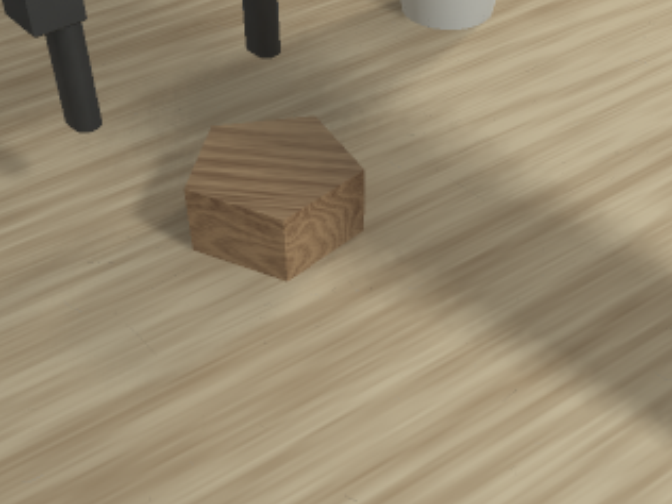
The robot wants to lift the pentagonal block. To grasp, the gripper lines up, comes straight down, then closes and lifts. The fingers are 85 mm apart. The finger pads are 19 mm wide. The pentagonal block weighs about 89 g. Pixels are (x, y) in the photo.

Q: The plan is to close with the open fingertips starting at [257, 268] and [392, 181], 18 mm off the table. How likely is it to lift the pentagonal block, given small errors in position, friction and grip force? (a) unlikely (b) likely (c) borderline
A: b
